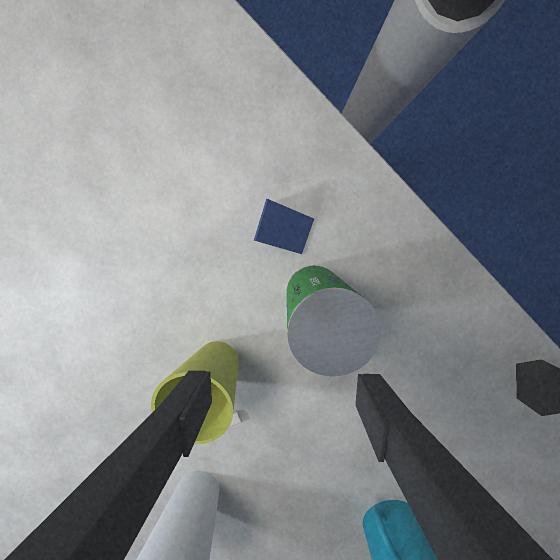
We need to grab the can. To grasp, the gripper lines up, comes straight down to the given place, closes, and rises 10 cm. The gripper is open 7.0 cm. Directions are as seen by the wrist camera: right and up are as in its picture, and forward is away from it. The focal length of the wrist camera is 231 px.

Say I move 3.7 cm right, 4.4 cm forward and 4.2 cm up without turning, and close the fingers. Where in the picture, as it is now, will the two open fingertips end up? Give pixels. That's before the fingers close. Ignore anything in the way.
(285, 295) and (389, 296)

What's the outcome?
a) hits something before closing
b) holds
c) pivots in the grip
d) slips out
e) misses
e
